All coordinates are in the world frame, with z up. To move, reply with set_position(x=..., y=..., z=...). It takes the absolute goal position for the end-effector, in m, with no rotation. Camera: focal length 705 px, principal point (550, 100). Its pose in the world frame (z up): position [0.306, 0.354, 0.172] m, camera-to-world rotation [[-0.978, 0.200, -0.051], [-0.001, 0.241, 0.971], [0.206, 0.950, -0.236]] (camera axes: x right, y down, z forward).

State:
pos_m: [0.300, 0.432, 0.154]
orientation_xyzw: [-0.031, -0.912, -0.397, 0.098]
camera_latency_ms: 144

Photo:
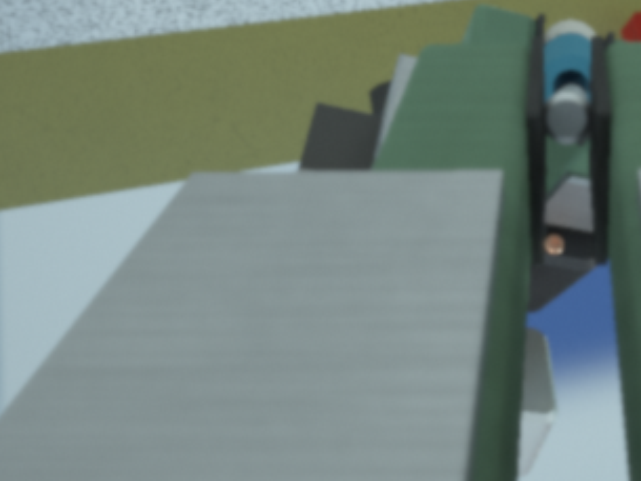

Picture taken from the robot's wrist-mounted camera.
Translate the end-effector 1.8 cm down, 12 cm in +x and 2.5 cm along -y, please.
set_position(x=0.420, y=0.407, z=0.136)
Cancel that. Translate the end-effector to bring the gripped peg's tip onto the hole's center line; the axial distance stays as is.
set_position(x=0.300, y=0.433, z=0.155)
